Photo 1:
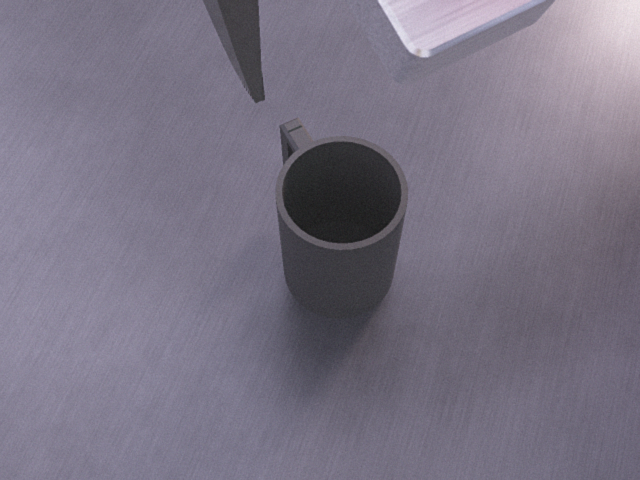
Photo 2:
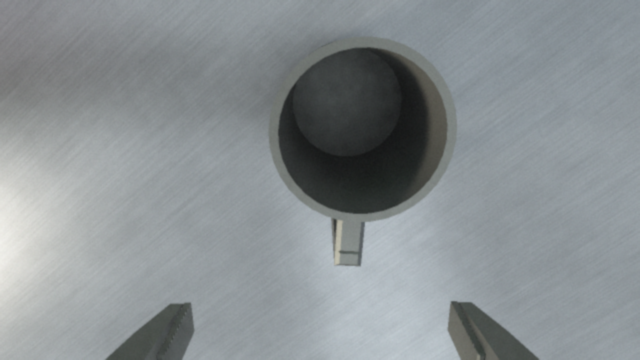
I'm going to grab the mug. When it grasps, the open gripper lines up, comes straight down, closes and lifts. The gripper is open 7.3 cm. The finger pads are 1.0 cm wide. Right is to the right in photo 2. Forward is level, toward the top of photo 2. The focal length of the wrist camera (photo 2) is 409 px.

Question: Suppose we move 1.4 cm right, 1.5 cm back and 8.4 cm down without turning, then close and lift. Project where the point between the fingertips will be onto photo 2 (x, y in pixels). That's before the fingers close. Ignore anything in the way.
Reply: (348, 235)

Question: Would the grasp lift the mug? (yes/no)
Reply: yes
